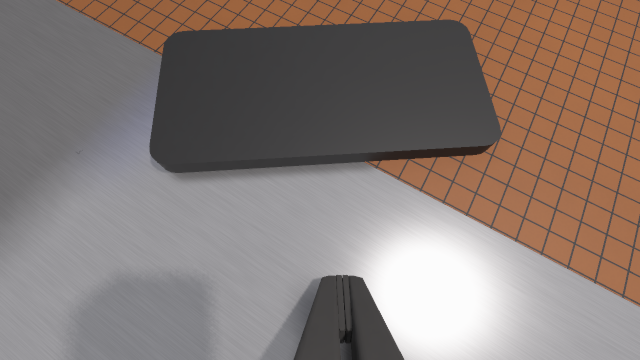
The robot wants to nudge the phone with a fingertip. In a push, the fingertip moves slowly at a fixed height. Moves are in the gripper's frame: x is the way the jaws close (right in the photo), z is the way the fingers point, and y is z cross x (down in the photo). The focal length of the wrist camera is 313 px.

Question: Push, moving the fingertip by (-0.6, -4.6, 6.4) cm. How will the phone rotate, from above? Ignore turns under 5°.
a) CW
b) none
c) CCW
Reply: b

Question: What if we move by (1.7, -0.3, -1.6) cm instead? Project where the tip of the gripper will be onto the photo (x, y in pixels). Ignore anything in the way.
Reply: (400, 317)
